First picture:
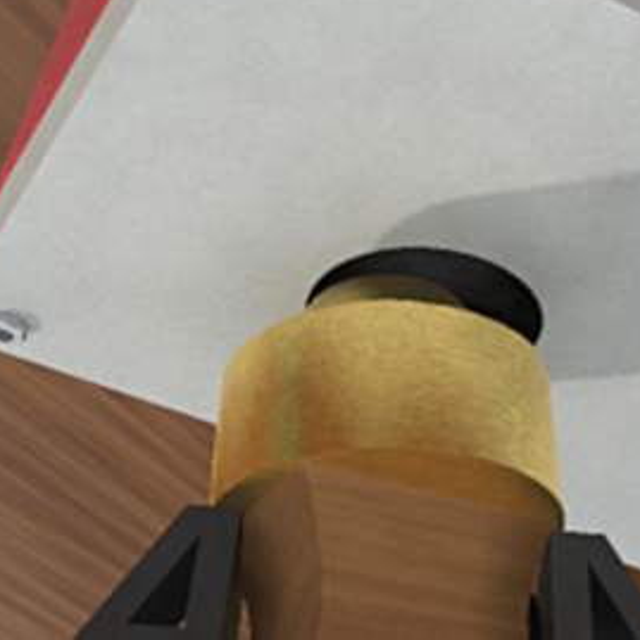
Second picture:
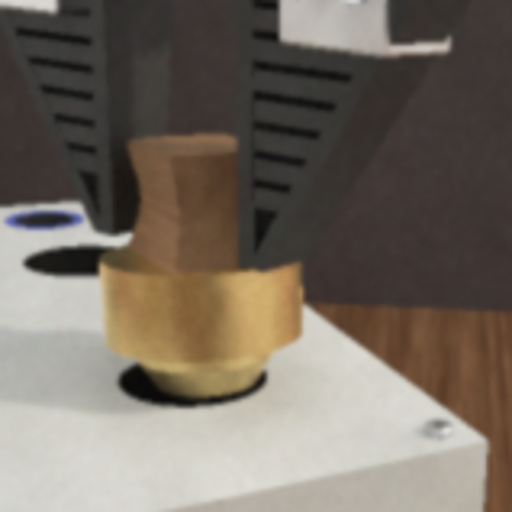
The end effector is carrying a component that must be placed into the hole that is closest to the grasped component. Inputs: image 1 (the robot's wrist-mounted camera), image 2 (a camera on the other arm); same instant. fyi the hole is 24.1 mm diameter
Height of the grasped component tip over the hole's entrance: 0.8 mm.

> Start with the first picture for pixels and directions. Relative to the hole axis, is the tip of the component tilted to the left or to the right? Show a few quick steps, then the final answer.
Tip at [385, 318]
20 mm back along its center line: [386, 518]
If it were straight, that would be at [369, 514]
The difference has a component of 17.9 px to the right
At about 11.42 px/mm, that's 17.9 / 11.42 = 1.6 mm
Its back end leans asin(1.6 / 20) = 5° that way, so its tip points to the left
Answer: left
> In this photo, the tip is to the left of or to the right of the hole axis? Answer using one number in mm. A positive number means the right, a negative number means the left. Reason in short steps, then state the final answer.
Tip at [385, 318], hole at [423, 319]
Gap along the axis ≈ 0.8 mm
Pushed straight in, it lands at [385, 311]
Its miss has a component of 38.5 px to the left
Scale that way ≈ 9.93 px/mm
Offset = 38.5 / 9.93 = 3.9 mm
Answer: -3.9
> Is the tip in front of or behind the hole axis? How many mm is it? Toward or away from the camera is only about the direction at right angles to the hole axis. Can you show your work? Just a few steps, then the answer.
The first picture: tip at [385, 318], hole at [423, 319]
The second picture: tip at [207, 380], hole at [193, 378]
Let g be the gap along the axis, d the offset away from the first picture's camera, and s the offset to the right in the first picture
s ≈ -3.9 mm
In the first picture it looks 0.1 mm out along the axis: 0.83 g + 0.56 d + 0.01 s = 0.1
In the second picture it looks 2.2 mm across the axis (right is positive): 0.69 d - 0.73 s = 2.2
Solving: g = 0.8 mm, d = -0.9 mm
Answer: in front, 0.9 mm
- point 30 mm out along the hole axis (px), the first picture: [407, 633]
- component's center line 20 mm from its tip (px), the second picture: [202, 260]
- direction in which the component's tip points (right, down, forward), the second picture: [-0.01, 0.97, 0.23]
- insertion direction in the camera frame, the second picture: [-0.06, 0.95, 0.29]
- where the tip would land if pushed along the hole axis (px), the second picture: [207, 385]
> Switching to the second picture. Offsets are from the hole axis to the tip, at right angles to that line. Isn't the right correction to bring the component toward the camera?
No
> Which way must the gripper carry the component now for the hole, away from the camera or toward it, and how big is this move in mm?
Away from the camera, 3.3 mm.
